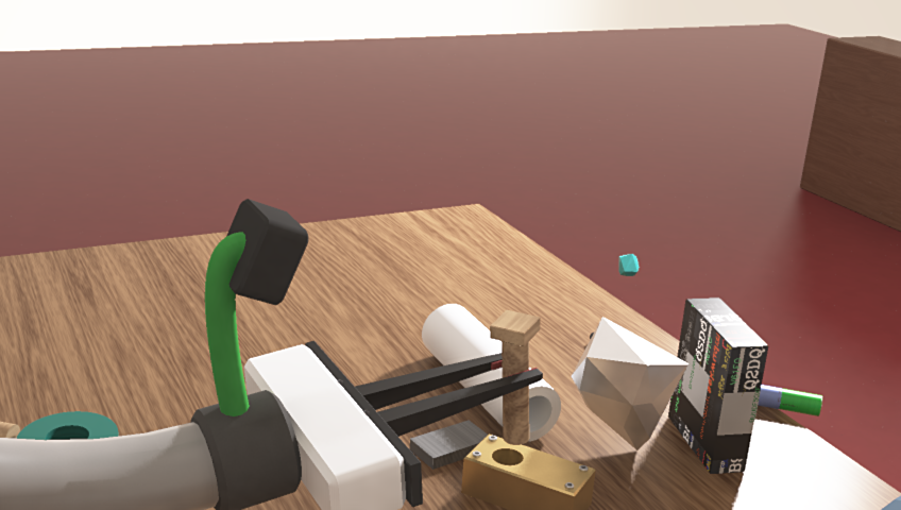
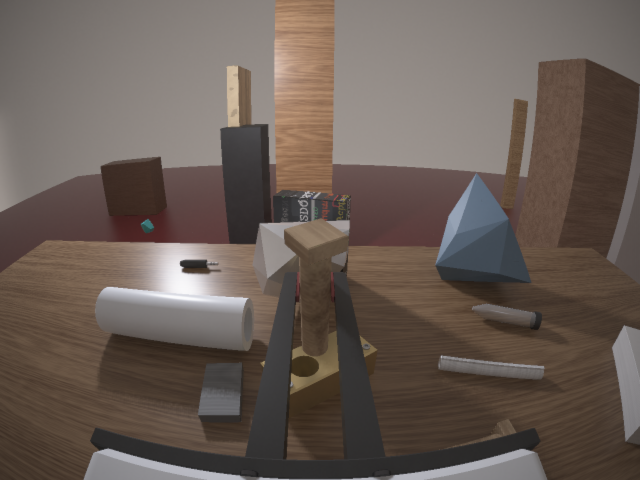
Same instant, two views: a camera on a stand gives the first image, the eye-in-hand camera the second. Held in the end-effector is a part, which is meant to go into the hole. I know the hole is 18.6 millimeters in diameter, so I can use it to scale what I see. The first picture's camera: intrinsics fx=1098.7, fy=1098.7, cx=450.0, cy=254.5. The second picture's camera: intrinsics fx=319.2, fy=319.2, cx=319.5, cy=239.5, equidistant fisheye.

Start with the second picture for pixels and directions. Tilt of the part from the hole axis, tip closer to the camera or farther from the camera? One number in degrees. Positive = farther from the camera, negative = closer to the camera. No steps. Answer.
6.0
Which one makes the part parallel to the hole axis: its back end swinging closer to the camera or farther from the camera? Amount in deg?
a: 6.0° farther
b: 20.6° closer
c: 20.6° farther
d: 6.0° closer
a
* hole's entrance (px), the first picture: [507, 456]
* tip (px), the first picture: [516, 437]
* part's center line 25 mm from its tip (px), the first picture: [515, 400]
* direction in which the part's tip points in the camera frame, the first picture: [0.03, 0.91, 0.42]
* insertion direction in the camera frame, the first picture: [-0.06, 0.93, 0.37]
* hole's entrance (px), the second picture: [303, 366]
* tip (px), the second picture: [315, 346]
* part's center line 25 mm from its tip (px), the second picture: [315, 315]
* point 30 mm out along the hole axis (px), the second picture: [302, 329]
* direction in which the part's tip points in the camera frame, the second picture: [-0.01, 0.87, 0.50]
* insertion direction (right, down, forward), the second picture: [-0.01, 0.91, 0.41]
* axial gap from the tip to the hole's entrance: 17 mm
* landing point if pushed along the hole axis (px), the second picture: [315, 366]
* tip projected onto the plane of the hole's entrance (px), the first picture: [513, 462]
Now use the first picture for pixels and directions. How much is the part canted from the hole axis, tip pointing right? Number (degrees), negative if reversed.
5.0
